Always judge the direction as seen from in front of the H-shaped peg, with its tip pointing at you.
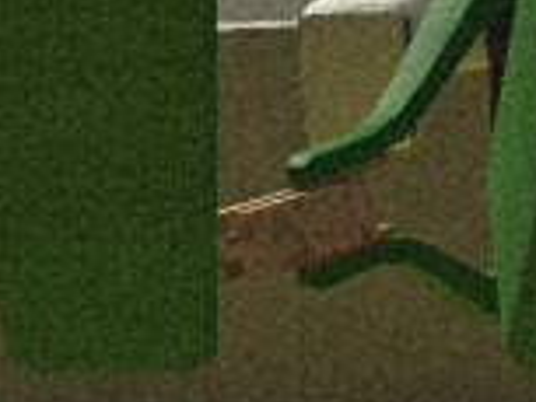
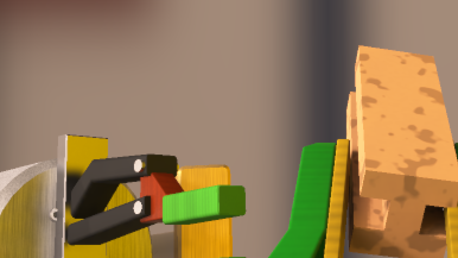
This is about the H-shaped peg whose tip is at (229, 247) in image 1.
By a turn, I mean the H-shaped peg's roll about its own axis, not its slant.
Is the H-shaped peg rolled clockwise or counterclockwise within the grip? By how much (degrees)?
11° counterclockwise

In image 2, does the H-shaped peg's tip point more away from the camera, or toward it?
away

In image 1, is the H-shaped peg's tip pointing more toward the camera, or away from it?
toward

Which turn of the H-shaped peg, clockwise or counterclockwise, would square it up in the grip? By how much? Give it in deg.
11° clockwise
